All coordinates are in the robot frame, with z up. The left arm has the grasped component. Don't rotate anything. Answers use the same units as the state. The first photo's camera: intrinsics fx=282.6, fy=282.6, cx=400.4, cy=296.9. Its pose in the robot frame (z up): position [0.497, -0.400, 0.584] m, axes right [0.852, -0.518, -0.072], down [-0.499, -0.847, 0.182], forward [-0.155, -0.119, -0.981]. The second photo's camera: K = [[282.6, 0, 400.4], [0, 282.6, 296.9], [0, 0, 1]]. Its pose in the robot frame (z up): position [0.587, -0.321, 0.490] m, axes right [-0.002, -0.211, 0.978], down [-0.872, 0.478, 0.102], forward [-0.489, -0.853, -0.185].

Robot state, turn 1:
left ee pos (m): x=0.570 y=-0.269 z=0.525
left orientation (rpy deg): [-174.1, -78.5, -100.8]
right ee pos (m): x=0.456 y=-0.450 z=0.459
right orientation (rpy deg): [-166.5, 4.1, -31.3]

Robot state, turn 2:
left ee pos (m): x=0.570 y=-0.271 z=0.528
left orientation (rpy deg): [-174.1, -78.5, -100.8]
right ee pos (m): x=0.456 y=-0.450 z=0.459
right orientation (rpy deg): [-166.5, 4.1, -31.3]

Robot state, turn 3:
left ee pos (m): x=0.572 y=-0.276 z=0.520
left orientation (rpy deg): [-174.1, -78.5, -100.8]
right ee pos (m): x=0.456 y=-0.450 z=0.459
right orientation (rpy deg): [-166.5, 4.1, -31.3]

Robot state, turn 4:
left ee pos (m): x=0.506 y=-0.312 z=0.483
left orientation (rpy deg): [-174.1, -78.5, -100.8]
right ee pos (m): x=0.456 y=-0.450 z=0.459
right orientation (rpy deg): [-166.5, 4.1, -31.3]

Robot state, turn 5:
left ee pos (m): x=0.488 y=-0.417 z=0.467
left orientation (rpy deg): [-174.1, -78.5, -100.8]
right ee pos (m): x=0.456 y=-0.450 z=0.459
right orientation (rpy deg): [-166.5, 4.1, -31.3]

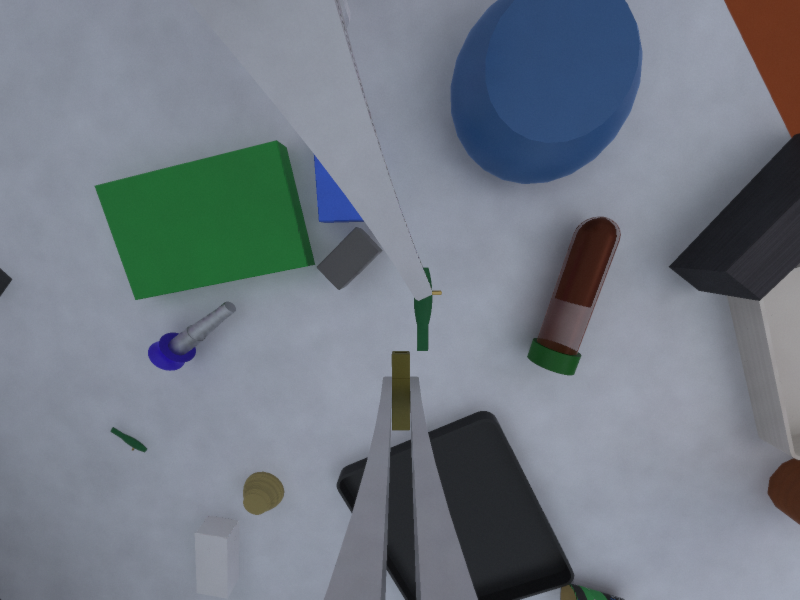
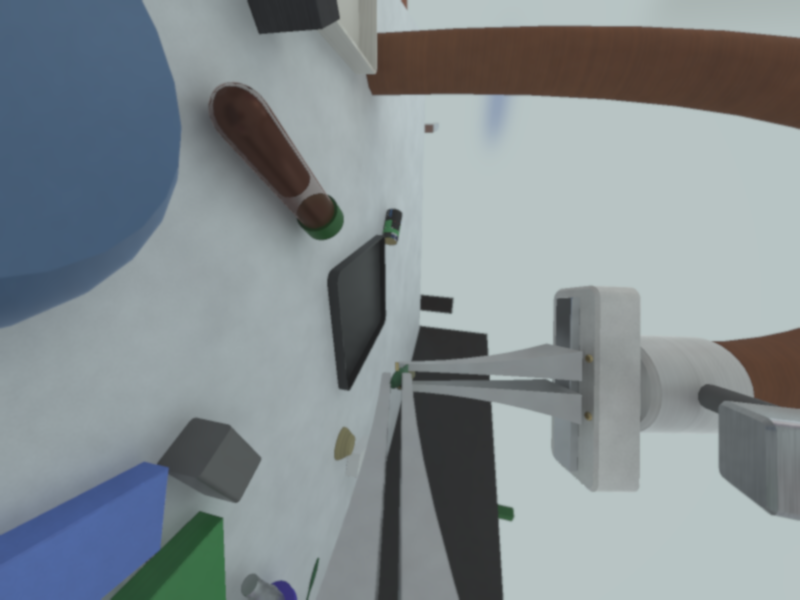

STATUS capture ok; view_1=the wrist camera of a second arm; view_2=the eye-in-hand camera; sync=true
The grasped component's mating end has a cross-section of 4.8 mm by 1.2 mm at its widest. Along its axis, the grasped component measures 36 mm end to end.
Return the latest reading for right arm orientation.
[-166.5, 4.1, -31.3]
